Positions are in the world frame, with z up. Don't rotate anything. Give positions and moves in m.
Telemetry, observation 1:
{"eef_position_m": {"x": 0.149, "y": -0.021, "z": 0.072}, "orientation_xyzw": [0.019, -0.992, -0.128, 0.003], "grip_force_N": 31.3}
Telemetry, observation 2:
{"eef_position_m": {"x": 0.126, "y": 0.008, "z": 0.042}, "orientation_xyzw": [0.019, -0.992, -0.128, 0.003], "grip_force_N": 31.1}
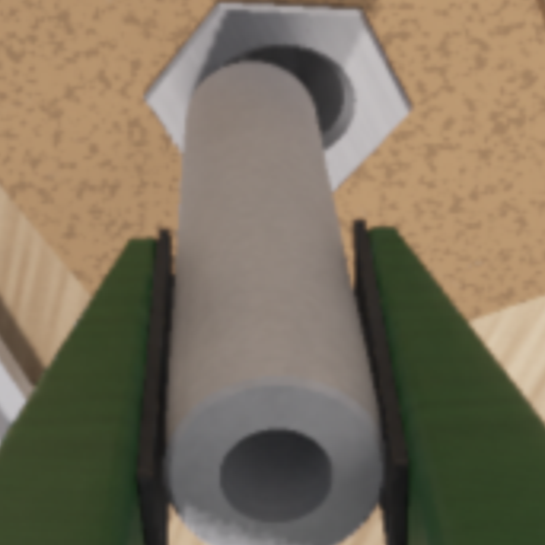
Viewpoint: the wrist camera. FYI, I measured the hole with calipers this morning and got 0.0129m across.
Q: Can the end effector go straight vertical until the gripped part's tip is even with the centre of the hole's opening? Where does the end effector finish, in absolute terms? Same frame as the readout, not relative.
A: {"x": 0.126, "y": 0.008, "z": 0.040}

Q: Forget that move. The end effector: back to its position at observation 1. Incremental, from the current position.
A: {"x": 0.023, "y": -0.029, "z": 0.030}

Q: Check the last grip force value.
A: 31.1 N
